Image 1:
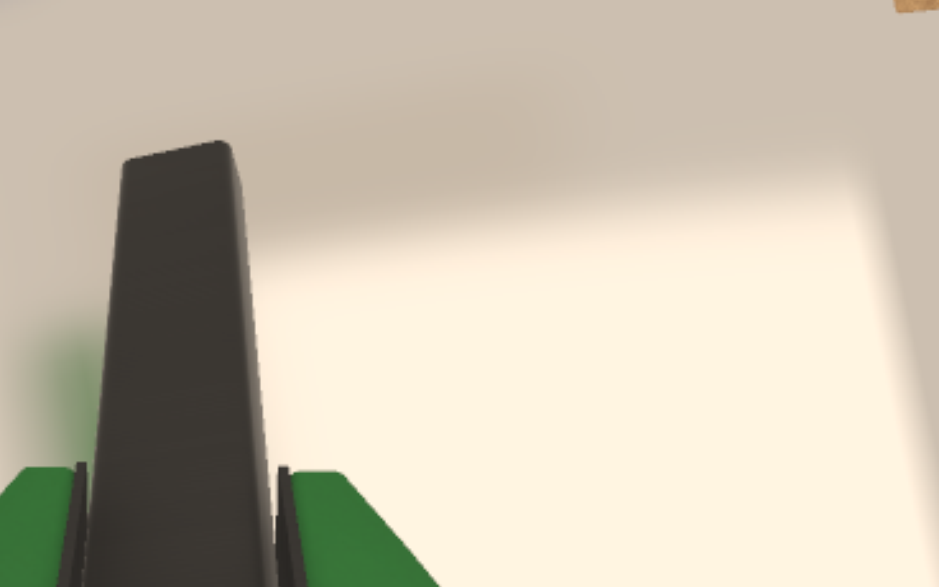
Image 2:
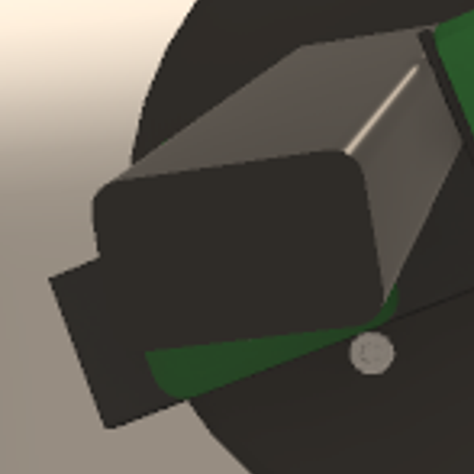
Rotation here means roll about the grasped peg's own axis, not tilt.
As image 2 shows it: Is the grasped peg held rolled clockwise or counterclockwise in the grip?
clockwise
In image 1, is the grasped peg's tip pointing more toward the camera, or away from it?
away
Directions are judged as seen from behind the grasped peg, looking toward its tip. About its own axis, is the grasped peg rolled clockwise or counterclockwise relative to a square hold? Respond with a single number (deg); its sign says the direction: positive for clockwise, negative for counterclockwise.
-14.5
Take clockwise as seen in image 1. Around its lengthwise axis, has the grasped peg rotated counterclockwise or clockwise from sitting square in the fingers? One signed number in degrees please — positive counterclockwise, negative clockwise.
14.5
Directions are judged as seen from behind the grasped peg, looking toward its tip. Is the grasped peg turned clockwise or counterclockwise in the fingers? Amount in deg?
counterclockwise, 14.5°
